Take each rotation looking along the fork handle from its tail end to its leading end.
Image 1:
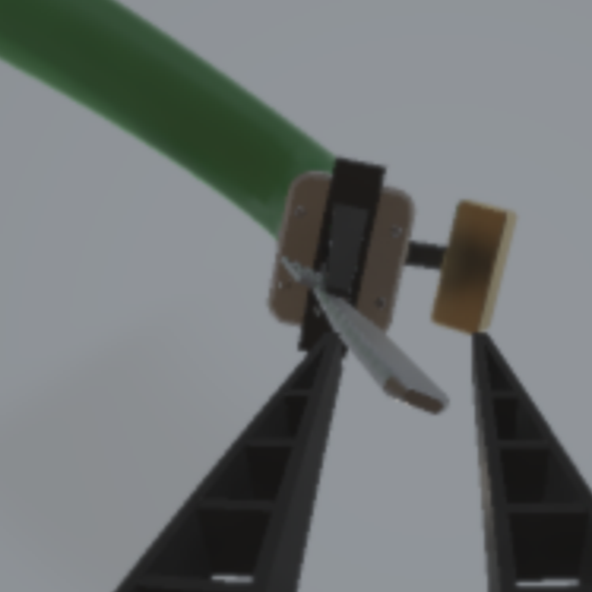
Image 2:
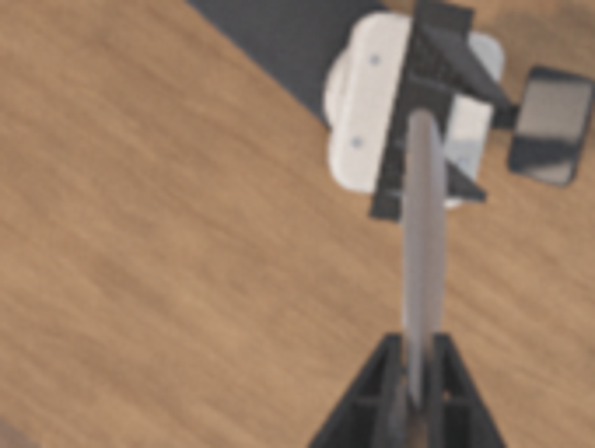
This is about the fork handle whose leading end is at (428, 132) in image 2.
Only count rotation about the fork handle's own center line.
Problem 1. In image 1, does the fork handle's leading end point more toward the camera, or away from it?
Toward
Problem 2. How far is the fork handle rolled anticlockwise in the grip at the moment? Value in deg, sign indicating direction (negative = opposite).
16
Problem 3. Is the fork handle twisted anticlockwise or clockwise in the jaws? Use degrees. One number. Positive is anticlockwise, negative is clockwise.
16
